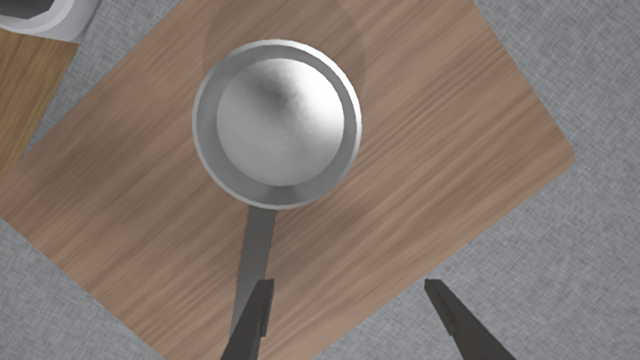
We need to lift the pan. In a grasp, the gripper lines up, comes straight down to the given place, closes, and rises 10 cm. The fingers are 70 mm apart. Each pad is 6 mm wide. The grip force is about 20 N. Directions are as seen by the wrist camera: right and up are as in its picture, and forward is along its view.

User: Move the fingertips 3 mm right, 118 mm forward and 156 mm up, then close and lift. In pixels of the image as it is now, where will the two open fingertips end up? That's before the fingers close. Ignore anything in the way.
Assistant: (297, 42) and (386, 43)

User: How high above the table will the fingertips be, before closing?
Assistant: 19 mm

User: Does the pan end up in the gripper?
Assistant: No

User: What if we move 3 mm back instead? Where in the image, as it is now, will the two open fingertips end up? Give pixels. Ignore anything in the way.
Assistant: (273, 285) and (425, 285)

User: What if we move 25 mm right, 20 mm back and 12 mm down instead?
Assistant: (328, 326) and (497, 325)
